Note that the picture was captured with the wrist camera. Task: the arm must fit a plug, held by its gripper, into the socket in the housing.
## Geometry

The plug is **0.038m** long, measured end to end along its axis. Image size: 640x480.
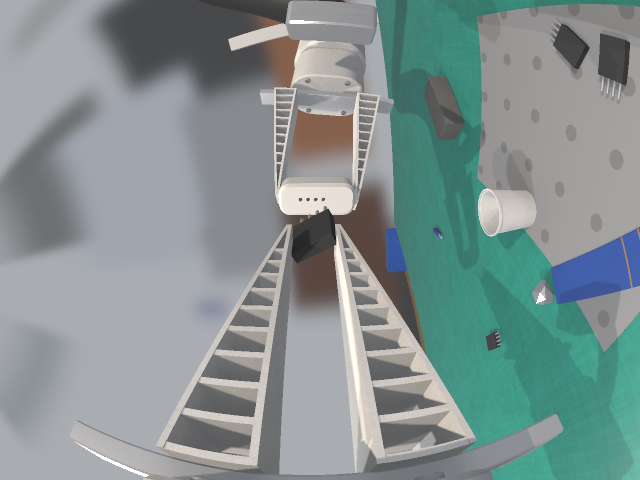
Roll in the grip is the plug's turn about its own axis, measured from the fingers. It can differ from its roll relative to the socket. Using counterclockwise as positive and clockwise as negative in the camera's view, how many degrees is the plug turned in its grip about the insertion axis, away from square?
+30°
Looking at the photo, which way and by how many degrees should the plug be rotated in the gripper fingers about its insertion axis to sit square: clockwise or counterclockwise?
clockwise, 30°
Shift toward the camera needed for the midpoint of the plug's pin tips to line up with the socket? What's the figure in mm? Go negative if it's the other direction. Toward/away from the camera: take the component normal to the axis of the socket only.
-1.9
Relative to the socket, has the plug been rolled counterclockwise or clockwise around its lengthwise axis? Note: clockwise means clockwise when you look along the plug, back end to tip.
Counterclockwise
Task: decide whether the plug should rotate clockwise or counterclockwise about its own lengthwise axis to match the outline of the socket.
Clockwise
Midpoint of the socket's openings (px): (312, 199)
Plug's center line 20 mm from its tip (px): (313, 230)
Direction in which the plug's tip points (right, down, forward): [-0.02, -0.50, 0.87]
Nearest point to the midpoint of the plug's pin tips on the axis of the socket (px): (312, 216)
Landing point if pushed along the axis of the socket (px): (313, 197)
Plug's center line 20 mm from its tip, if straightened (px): (313, 230)
